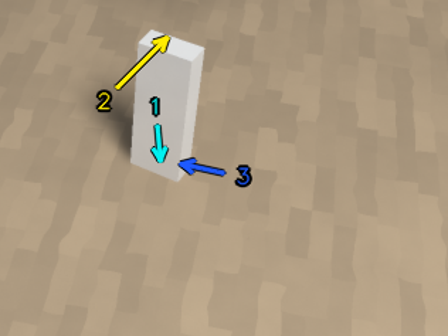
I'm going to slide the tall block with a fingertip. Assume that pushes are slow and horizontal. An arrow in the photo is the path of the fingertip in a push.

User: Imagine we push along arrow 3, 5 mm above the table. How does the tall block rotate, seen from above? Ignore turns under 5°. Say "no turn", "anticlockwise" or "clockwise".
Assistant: no turn
